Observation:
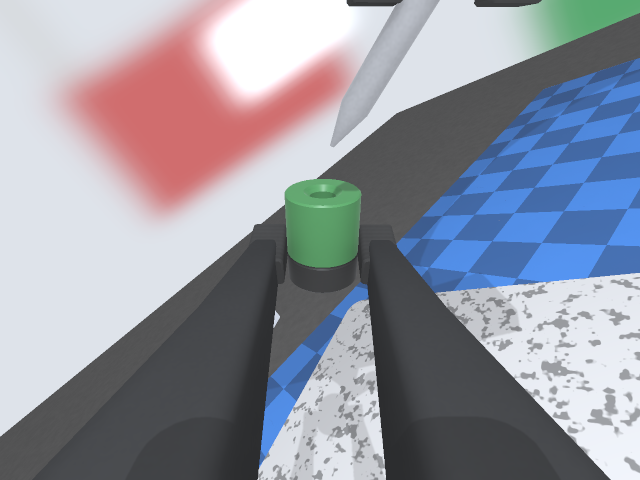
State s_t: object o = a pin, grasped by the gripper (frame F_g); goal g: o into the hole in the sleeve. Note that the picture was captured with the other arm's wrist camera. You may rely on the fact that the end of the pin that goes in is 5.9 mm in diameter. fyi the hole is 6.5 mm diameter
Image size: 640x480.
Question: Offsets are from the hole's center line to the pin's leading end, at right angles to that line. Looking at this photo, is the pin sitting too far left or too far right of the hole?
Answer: It's sitting too far right.

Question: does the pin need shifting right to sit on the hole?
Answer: no

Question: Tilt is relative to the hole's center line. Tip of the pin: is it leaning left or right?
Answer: Left.

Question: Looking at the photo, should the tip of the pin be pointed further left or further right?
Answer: It should be pointed further right.

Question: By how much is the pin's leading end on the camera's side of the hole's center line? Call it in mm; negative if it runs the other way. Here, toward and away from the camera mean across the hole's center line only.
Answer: 4.2

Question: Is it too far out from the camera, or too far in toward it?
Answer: Too far in toward the camera, 4.2 mm.

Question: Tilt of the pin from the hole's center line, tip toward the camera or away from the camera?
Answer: Away

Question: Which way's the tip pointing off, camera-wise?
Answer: Away from the camera.

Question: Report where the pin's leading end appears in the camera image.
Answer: [331, 146]

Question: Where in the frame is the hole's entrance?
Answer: [322, 191]

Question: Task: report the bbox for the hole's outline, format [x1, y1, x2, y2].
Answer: [309, 186, 336, 196]

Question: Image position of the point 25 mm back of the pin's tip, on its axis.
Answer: [404, 24]

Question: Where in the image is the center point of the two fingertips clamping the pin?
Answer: [440, 4]

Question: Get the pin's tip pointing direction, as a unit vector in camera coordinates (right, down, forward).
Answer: [-0.49, 0.71, 0.51]

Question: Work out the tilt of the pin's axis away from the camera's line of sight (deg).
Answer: 73°

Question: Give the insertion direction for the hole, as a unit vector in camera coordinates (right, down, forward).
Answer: [0.00, 0.87, 0.49]

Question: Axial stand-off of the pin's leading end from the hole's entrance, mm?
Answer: 11.7 mm

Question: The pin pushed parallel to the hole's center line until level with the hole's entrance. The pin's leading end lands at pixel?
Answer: [331, 197]

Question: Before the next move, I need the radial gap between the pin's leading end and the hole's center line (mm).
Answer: 4.6 mm
